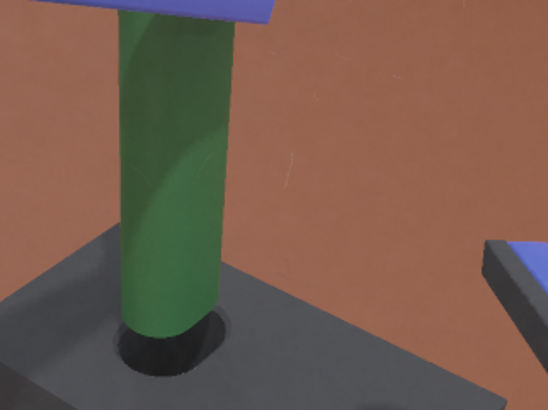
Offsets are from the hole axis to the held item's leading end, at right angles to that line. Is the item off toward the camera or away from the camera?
toward the camera
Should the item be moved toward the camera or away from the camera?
away from the camera
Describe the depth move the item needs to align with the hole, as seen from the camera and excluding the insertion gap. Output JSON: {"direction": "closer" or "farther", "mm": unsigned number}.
{"direction": "farther", "mm": 1.0}
